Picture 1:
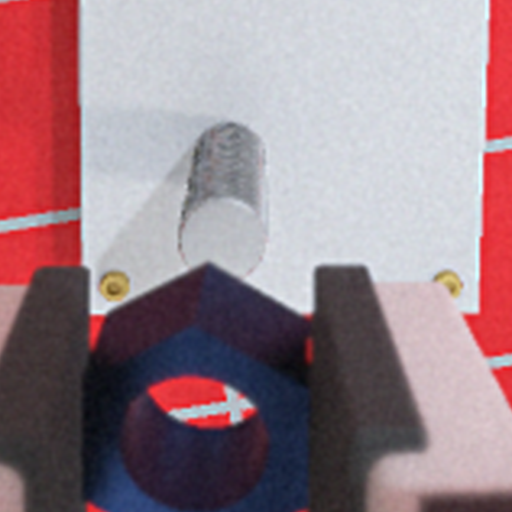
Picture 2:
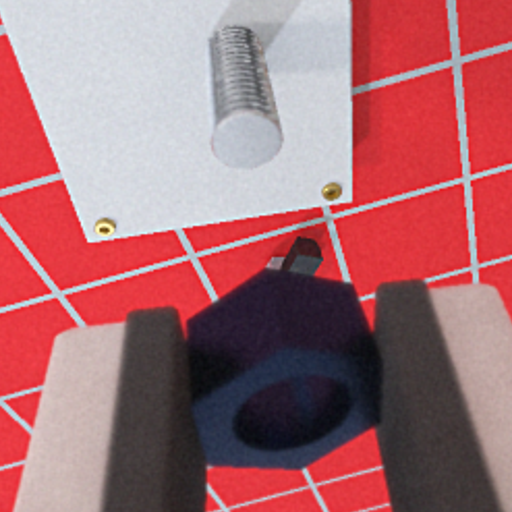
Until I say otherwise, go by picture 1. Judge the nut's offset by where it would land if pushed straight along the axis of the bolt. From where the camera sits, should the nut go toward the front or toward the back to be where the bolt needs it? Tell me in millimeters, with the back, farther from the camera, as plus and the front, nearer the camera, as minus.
+3 mm

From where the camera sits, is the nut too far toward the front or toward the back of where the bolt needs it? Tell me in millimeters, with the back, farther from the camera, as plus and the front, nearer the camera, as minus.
-3 mm

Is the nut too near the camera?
Yes

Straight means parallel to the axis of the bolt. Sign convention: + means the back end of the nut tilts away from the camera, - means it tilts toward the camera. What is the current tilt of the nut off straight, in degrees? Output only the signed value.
+3.2

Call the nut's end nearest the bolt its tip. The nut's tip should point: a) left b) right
a

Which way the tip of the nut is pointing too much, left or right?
It points too much to the right.

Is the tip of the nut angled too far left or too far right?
Too far right
